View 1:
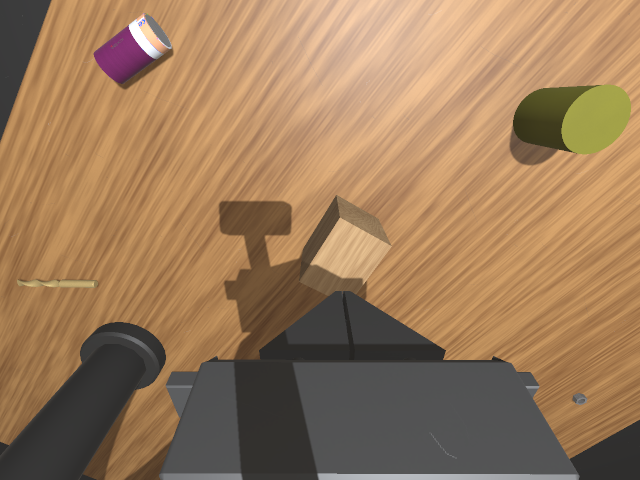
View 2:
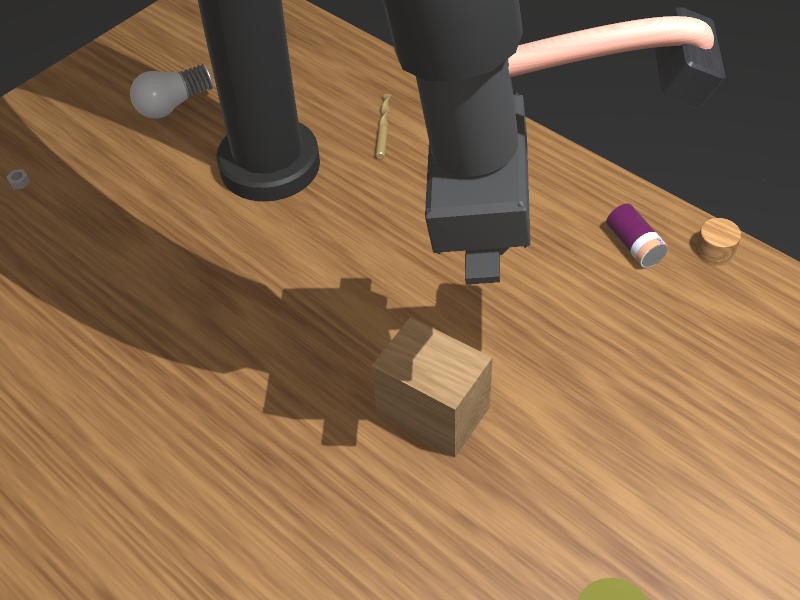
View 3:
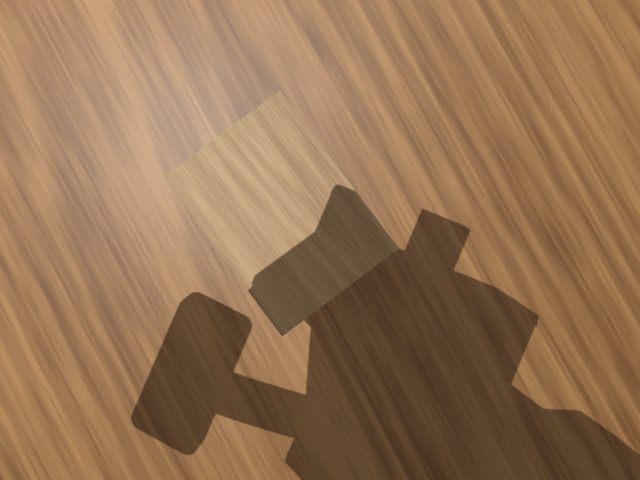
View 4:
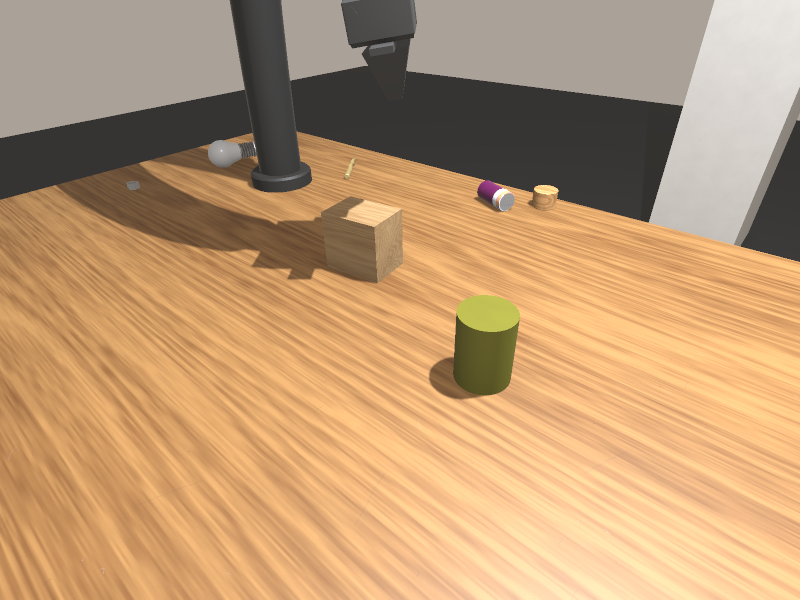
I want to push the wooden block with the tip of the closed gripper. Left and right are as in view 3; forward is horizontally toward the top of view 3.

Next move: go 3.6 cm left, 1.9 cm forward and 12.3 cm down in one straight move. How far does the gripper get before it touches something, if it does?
All the way
